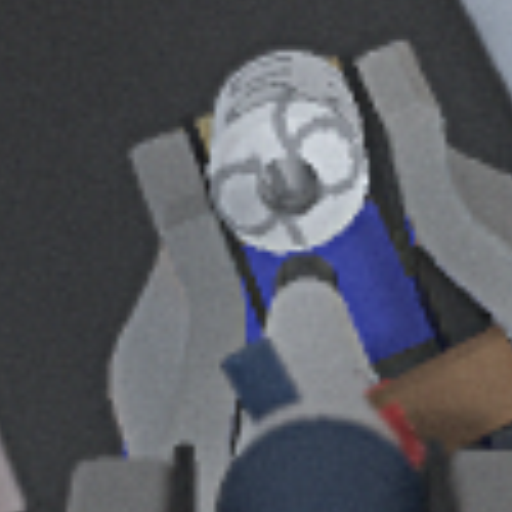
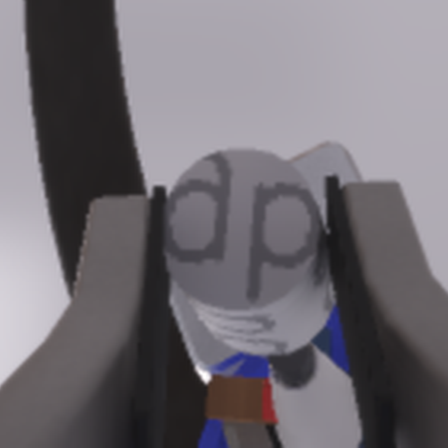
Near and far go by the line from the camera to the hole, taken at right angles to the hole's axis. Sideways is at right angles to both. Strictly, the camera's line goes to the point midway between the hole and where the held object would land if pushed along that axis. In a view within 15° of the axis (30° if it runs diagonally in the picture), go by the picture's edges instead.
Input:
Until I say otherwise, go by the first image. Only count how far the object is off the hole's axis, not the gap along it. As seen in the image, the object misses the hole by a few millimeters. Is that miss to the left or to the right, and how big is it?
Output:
To the right, 1 mm
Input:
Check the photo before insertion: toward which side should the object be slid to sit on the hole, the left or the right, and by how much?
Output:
The left, 1 mm
